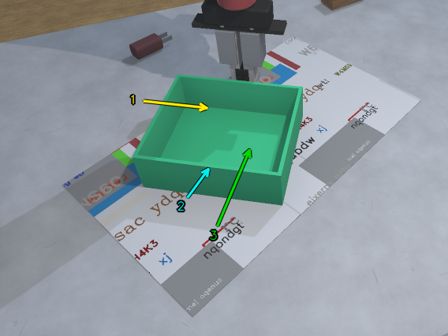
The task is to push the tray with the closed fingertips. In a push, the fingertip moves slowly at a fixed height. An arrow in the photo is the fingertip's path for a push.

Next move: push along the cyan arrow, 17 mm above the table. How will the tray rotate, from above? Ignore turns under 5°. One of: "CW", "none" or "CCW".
none
